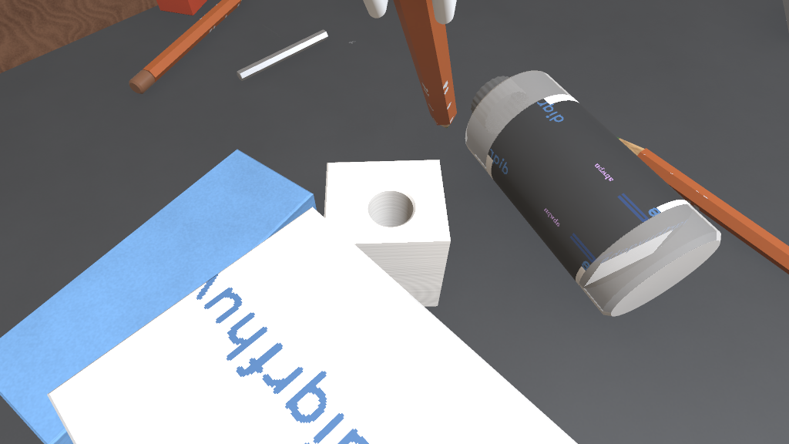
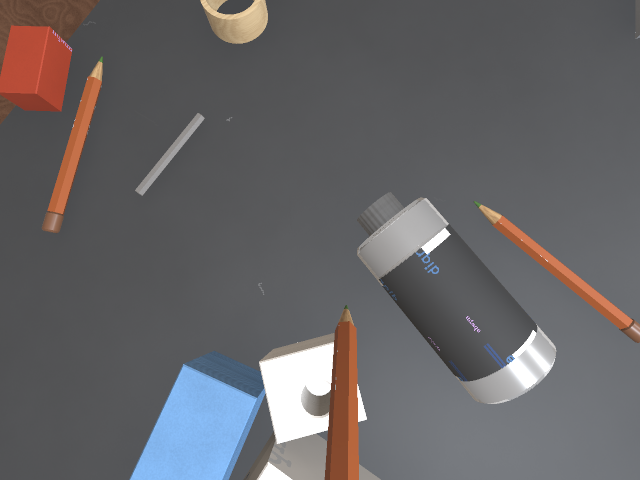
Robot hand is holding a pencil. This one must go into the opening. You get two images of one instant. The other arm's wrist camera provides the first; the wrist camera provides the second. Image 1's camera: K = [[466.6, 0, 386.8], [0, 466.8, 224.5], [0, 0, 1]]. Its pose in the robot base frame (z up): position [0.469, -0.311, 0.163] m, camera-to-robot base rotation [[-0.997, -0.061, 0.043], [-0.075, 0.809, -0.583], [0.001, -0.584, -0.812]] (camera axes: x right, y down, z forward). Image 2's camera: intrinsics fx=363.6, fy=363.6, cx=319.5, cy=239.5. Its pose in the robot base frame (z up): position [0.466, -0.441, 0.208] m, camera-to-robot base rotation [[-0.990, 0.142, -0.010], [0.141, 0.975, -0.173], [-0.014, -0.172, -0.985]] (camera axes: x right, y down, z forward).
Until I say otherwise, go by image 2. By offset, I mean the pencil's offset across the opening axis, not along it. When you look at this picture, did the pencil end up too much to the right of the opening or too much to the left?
right
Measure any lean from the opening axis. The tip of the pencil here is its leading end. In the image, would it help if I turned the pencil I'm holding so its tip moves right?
No
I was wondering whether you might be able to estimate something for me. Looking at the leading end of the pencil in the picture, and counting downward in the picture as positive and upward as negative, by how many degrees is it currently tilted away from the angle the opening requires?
-34°
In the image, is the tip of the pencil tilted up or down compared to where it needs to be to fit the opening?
up
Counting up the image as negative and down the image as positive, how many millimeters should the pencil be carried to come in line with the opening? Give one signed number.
+38.4 mm
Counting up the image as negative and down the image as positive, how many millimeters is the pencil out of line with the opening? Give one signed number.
-38.4 mm
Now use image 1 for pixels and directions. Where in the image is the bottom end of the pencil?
(446, 126)
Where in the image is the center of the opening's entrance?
(390, 206)
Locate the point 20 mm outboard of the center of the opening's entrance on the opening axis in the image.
(390, 163)
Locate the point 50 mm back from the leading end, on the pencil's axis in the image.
(434, 74)
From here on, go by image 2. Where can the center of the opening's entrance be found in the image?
(317, 398)
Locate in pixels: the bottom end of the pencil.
(346, 305)
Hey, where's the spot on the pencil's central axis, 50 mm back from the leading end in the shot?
(343, 397)
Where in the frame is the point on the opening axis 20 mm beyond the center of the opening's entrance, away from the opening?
(316, 412)
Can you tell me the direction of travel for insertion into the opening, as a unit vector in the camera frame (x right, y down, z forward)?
[0.01, 0.17, 0.98]
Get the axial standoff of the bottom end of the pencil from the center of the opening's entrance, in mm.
1.9 mm
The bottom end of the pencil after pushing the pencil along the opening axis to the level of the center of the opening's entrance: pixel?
(346, 305)
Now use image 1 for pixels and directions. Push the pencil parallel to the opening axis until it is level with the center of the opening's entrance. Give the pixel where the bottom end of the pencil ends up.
(446, 130)
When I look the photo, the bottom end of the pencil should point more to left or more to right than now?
left
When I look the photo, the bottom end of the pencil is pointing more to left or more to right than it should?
right
